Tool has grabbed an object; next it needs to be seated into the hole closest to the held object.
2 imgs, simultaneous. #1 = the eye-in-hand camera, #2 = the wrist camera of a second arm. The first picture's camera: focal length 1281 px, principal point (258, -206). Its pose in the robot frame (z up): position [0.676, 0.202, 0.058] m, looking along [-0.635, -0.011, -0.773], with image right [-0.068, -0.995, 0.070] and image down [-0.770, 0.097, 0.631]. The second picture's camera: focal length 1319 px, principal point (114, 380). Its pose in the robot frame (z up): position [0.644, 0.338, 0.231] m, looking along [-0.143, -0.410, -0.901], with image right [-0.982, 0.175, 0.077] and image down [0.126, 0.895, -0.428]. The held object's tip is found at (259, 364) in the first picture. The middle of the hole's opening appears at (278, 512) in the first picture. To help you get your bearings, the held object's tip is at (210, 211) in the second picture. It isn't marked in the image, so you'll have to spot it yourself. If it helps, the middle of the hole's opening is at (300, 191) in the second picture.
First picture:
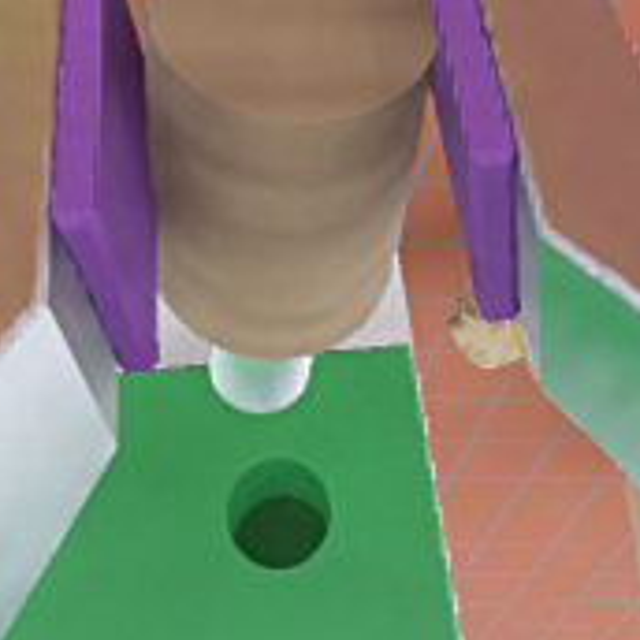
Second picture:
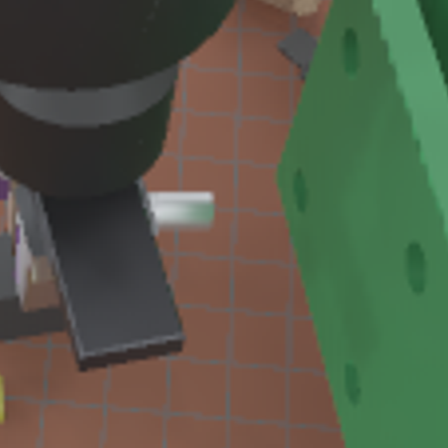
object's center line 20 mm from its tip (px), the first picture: (274, 206)
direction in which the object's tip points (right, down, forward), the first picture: [-0.05, 0.78, 0.62]
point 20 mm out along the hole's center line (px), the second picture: (201, 202)
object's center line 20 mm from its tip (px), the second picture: (109, 212)
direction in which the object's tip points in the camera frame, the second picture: [1.00, -0.02, 0.09]
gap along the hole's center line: 17.8 mm
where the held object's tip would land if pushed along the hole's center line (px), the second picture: (297, 201)
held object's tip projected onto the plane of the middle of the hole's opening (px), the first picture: (272, 470)

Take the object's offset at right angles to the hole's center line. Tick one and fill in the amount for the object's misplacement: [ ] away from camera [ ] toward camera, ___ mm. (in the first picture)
Away from camera, 3.2 mm

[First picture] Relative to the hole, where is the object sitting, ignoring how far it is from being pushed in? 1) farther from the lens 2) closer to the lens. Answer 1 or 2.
1

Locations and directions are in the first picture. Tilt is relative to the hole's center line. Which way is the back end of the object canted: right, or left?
It's canted right.

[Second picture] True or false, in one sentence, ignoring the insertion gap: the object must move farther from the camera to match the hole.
False, it must not move farther from the camera.

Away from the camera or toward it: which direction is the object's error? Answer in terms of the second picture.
Away from the camera.
